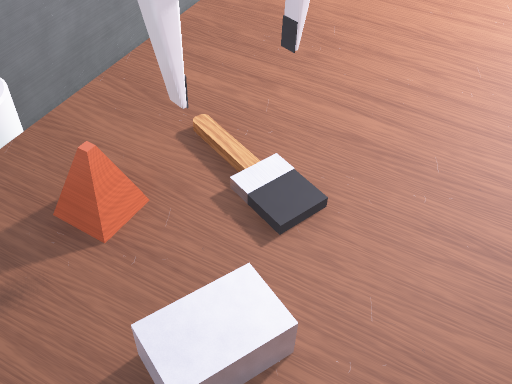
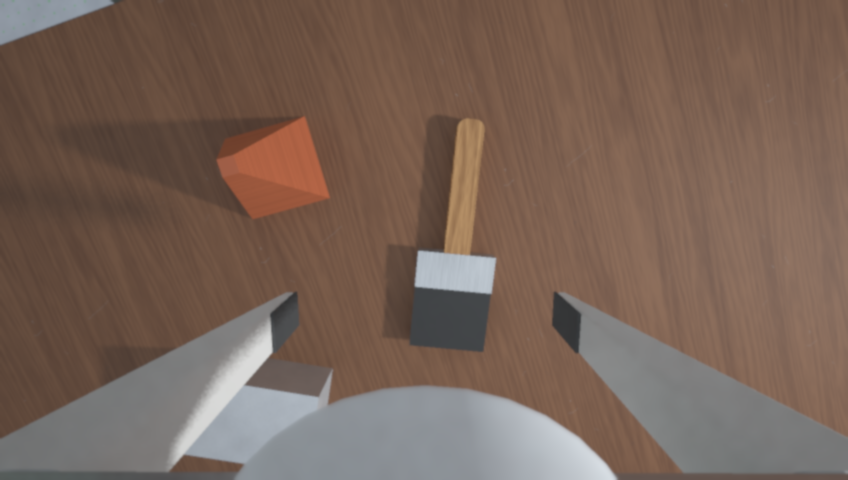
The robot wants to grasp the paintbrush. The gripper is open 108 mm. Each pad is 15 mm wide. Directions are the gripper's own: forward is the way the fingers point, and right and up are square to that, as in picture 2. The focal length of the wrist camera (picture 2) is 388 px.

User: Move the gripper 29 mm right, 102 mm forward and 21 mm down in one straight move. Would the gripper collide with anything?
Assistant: No

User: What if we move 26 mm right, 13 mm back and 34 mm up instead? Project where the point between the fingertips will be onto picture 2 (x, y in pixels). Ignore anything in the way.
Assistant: [493, 233]
